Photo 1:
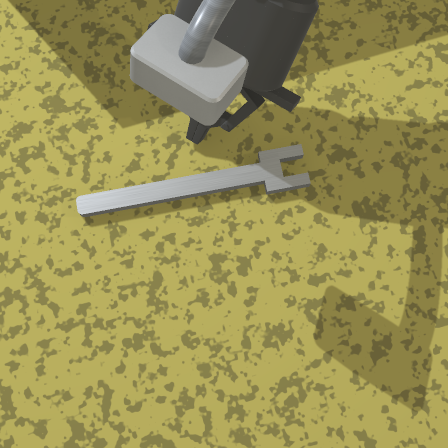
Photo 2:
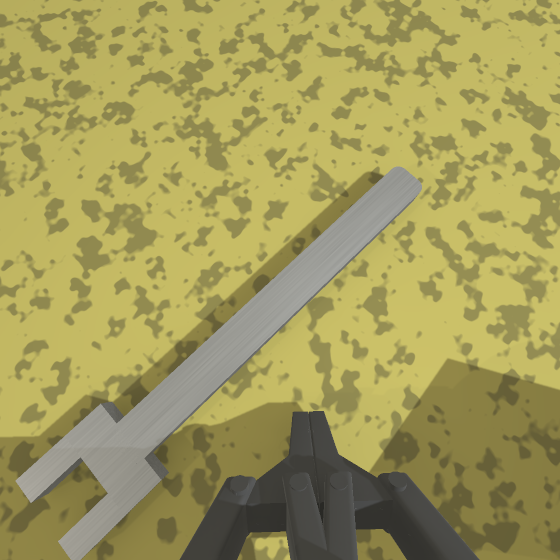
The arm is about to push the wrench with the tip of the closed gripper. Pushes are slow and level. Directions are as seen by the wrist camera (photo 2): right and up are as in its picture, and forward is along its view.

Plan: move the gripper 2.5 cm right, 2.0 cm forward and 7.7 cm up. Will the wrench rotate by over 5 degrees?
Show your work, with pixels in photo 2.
The push goes from [308, 424] to [368, 206].
In photo 2, it goes mostly up.
The center of mass is at [235, 343].
The push's line passes right of the center of mass.
Pushing up, right of the center of mass, turns it counterclockwise.
Answer: Yes

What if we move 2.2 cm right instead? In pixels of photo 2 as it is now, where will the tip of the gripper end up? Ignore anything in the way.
[375, 424]

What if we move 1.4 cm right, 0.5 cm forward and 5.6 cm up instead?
[348, 257]
